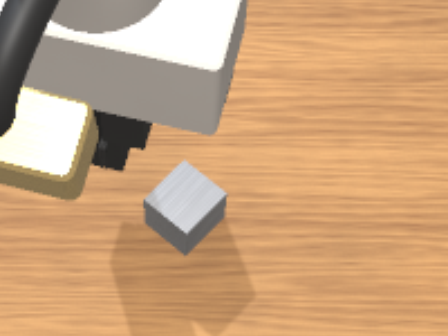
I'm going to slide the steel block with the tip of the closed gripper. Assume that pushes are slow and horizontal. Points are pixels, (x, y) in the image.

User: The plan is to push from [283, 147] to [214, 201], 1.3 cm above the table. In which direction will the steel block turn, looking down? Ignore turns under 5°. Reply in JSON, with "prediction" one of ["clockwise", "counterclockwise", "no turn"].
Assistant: {"prediction": "clockwise"}
